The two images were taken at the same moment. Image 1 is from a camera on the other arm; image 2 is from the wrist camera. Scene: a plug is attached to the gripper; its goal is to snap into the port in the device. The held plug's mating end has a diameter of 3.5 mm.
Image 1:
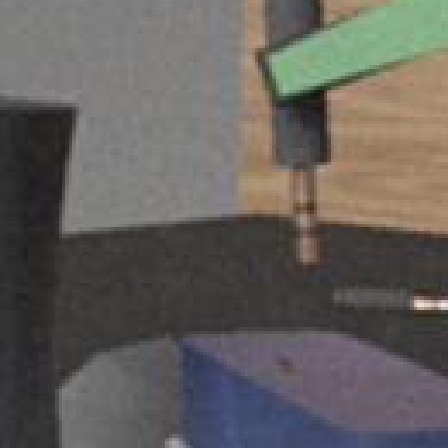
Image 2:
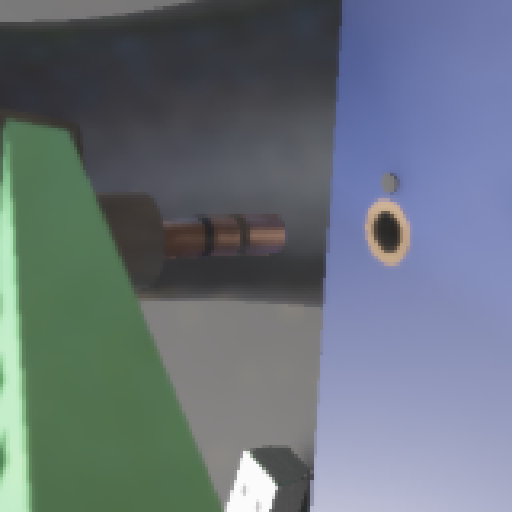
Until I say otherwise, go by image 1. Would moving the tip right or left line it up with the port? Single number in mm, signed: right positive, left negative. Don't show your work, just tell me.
-1.5
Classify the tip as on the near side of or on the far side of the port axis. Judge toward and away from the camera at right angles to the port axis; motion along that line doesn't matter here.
Far side
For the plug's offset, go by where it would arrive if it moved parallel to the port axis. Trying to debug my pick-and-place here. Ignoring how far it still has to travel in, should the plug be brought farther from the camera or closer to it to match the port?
Closer
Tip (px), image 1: [308, 264]
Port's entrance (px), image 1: [294, 370]
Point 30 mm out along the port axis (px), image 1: [301, 160]
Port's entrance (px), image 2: [387, 232]
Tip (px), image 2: [279, 233]
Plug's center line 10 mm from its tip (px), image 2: [182, 237]
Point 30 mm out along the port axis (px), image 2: [122, 267]
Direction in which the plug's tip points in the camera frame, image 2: [0.89, 0.02, 0.45]
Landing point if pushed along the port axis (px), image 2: [406, 216]
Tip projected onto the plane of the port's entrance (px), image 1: [304, 367]
